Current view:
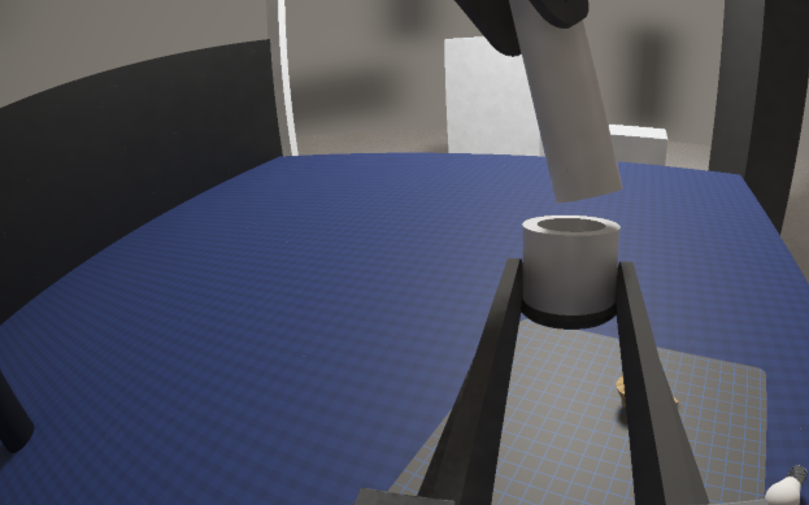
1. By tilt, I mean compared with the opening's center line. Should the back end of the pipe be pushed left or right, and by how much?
Right, 15°

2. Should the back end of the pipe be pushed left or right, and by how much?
Right, 15°

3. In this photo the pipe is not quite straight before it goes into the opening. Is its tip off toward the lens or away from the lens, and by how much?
Toward the lens, 4°

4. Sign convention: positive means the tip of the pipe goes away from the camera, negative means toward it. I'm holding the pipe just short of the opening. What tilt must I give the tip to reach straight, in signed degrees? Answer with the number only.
4

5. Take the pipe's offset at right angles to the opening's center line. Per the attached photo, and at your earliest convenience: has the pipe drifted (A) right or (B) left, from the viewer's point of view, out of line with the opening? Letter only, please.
A

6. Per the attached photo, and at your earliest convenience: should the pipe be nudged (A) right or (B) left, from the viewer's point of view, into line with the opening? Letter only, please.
B

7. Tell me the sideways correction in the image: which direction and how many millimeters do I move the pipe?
Left, 5.9 mm
